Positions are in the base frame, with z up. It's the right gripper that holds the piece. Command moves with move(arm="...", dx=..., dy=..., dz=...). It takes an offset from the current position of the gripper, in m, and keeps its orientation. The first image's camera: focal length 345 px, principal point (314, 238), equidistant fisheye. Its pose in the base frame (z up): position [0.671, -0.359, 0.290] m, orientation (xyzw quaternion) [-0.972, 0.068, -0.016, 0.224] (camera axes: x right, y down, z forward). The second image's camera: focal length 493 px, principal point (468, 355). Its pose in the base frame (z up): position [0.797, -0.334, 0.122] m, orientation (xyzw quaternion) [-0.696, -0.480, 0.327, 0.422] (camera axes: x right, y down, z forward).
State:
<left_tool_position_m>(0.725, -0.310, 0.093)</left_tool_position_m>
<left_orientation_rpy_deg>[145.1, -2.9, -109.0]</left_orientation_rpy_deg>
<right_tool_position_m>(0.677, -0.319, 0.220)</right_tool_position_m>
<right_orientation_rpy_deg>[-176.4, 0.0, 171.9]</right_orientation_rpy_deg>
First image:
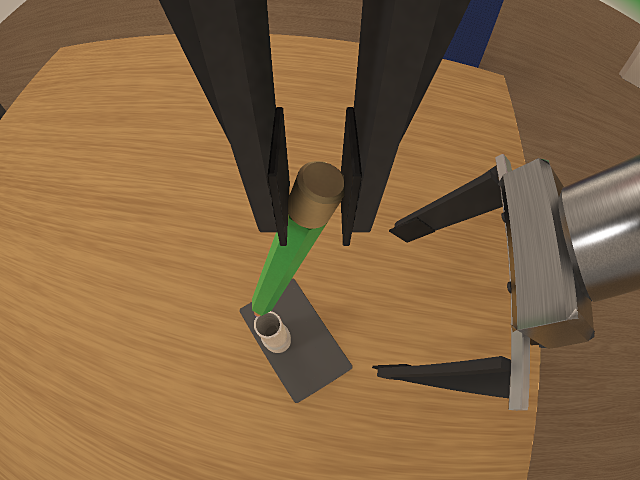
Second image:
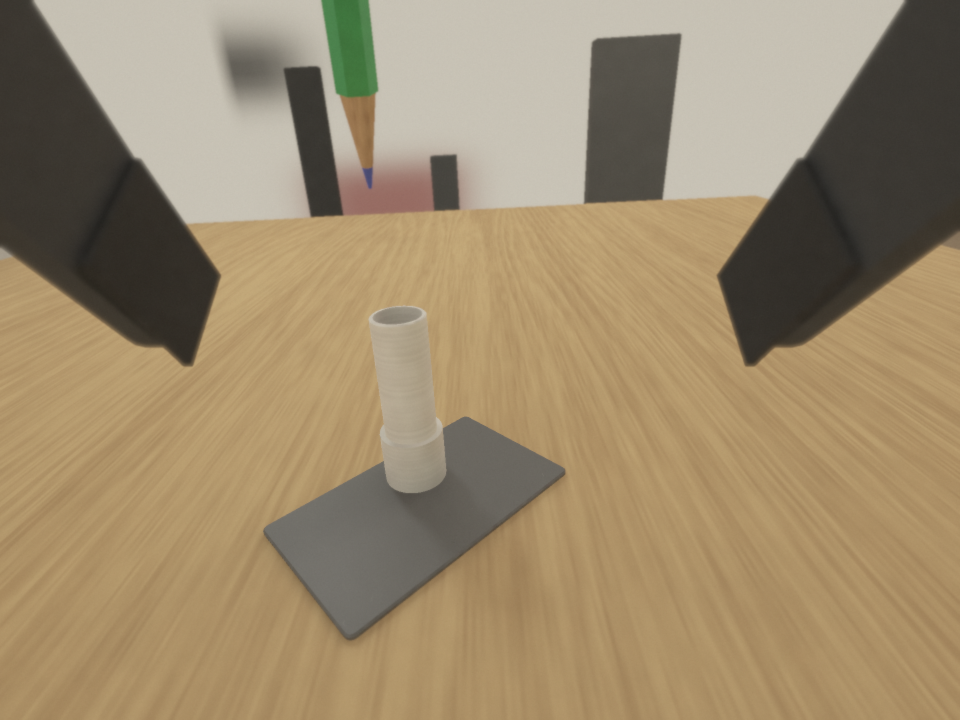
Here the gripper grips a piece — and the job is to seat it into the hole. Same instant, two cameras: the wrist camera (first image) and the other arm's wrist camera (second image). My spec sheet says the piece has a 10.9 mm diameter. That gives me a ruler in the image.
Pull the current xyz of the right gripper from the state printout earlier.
(0.677, -0.319, 0.220)
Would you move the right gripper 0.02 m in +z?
move(arm="right", dx=0.000, dy=0.000, dz=0.020)
